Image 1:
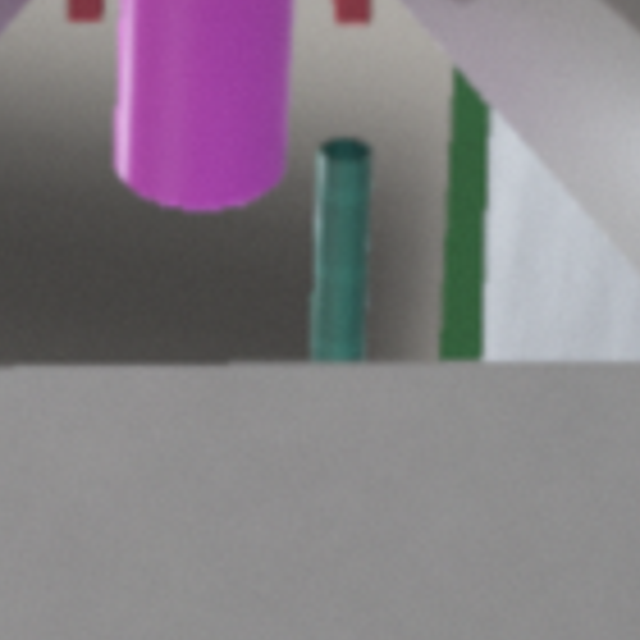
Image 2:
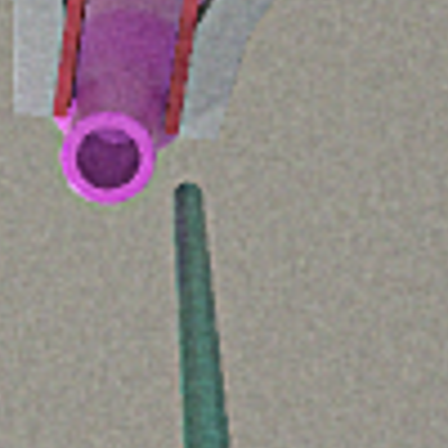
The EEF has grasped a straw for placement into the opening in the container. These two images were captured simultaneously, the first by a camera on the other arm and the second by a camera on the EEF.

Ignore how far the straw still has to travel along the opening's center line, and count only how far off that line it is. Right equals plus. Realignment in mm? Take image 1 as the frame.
-11.7 mm

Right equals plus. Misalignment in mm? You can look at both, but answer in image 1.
11.7 mm

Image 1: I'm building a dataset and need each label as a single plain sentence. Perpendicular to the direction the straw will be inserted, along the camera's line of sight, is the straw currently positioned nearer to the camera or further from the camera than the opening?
It is positioned further from the camera.

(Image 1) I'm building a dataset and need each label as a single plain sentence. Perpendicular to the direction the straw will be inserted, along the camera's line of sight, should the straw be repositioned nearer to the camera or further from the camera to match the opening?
It should be repositioned nearer to the camera.

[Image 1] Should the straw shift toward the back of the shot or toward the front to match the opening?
Toward the front
